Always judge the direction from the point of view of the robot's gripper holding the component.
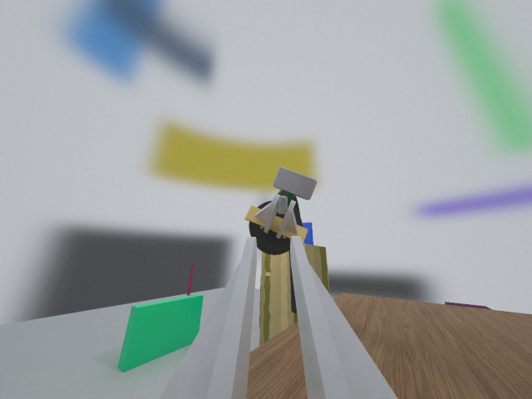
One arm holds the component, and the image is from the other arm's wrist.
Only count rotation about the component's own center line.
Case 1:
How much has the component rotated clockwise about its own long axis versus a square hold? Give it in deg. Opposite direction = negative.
18.8
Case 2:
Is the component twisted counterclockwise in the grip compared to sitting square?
No
